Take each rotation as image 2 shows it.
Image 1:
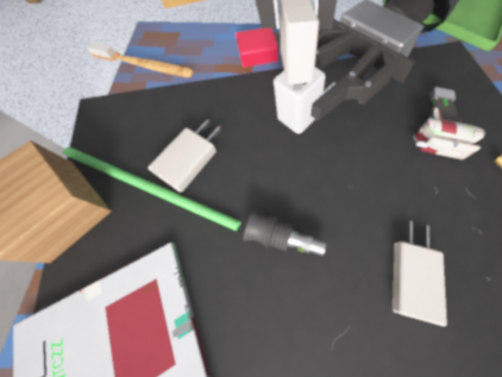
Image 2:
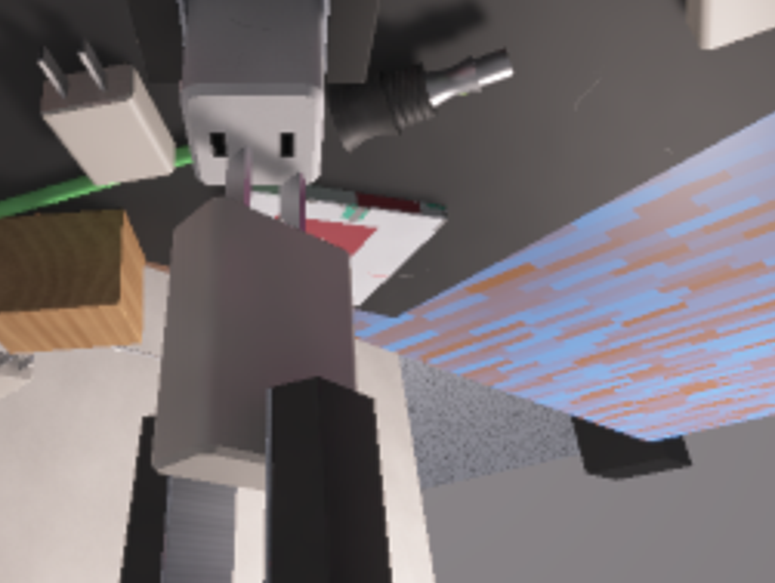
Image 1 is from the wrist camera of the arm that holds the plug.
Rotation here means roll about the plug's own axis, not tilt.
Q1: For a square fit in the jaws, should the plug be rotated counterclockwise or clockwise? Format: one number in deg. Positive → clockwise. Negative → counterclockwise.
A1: 12
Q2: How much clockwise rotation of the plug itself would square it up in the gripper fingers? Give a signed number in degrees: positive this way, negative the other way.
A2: 12
